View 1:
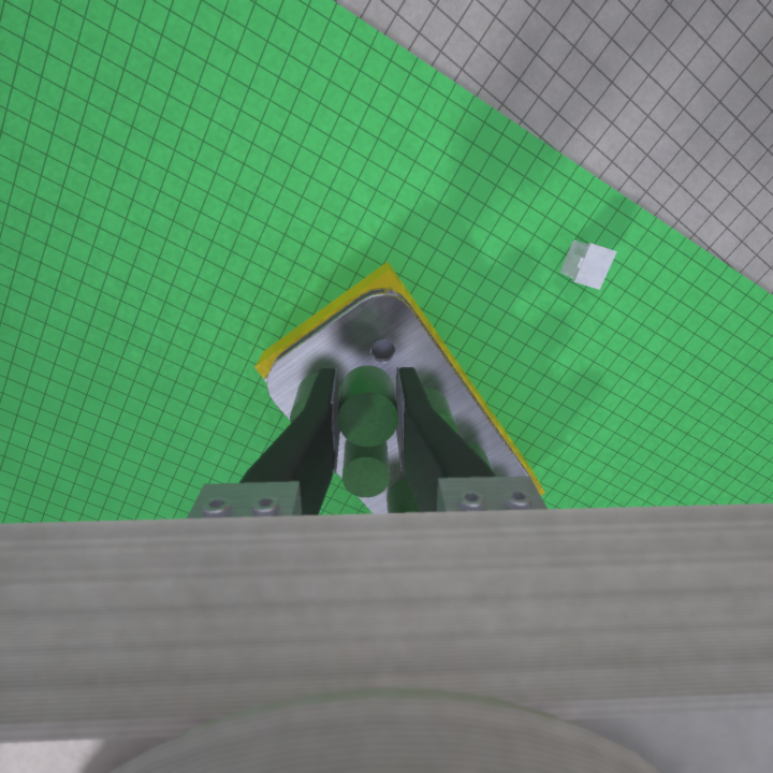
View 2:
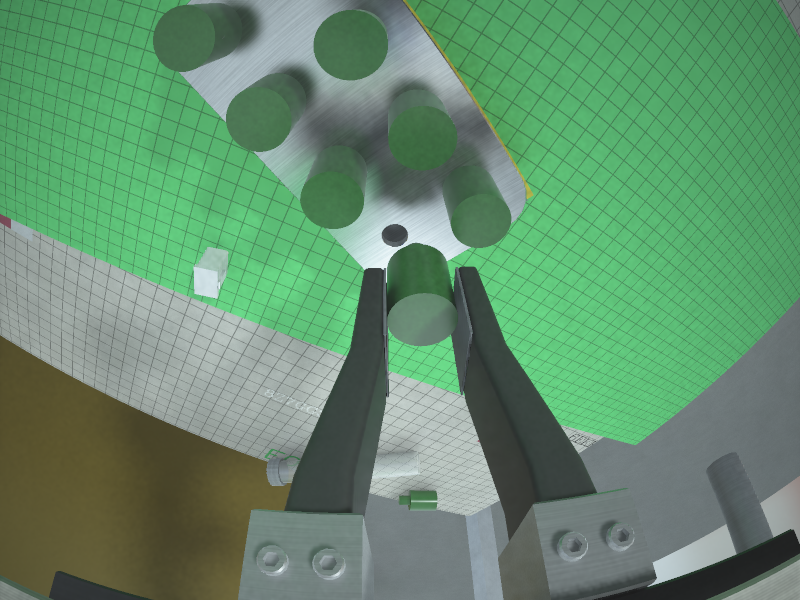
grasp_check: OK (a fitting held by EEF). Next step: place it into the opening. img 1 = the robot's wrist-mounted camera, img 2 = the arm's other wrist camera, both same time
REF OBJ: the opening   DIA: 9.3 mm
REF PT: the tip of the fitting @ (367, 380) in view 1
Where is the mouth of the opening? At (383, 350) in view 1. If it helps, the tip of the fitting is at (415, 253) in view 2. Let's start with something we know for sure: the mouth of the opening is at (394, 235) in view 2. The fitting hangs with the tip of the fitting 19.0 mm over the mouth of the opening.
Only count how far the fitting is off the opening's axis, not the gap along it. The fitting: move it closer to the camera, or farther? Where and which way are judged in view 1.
Closer
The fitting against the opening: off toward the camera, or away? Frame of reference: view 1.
away
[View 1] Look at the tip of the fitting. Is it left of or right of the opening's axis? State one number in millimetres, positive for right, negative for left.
-6.5
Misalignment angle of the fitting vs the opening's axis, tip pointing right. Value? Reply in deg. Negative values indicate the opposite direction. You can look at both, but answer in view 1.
0
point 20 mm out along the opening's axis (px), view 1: (385, 369)
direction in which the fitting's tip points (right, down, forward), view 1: [-0.04, -0.39, 0.92]
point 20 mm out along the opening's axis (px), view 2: (395, 267)
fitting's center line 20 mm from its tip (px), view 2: (420, 293)
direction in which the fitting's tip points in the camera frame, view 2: [-0.03, -0.63, 0.78]
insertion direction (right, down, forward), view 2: [-0.03, -0.63, 0.78]
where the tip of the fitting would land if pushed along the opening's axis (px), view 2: (412, 224)
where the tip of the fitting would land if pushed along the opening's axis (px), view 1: (367, 362)
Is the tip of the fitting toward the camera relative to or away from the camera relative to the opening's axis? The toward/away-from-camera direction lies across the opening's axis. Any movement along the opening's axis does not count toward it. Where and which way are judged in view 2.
toward
